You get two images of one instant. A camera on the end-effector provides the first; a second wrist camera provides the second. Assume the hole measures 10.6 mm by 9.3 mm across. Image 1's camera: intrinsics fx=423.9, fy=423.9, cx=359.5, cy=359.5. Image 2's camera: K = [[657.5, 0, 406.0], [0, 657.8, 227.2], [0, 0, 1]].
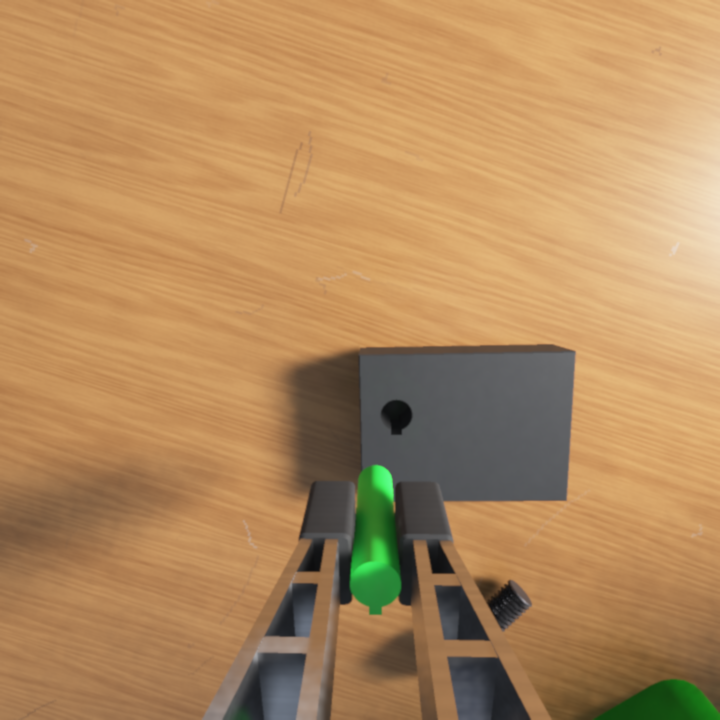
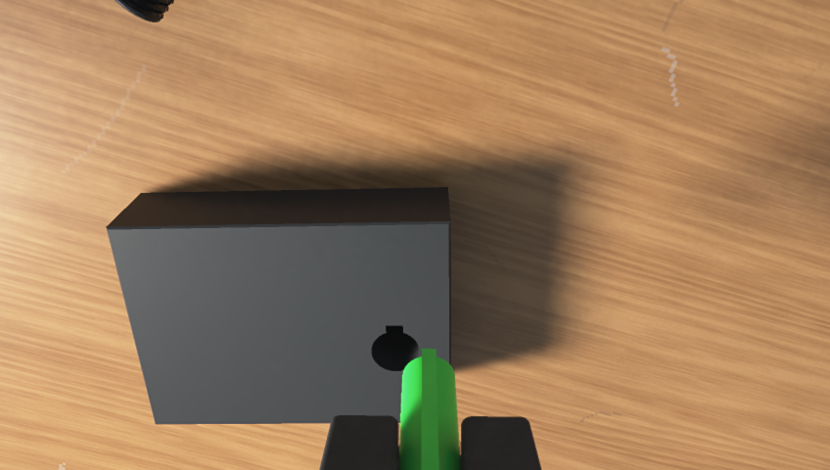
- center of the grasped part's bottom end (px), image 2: (428, 377)
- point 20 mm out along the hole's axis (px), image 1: (400, 438)
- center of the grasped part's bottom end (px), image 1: (374, 481)
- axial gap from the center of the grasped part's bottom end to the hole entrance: 21.2 mm
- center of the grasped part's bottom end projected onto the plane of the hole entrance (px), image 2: (428, 304)
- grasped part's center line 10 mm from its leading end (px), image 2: (429, 421)
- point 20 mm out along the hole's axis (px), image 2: (390, 424)
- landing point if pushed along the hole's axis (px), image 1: (374, 449)
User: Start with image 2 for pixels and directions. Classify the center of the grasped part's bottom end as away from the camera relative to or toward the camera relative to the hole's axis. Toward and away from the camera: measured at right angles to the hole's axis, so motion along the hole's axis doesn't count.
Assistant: toward
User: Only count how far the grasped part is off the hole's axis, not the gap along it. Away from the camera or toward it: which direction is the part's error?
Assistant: Toward the camera.
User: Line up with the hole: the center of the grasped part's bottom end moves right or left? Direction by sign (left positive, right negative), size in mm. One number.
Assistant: 5.9
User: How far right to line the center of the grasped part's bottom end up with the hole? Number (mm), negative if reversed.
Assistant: -5.9
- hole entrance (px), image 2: (395, 351)
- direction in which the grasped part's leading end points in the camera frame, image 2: [0.03, -0.43, 0.90]
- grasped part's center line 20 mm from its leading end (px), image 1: (375, 525)
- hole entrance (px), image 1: (396, 415)
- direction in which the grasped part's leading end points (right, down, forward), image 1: [0.03, -0.16, 0.99]
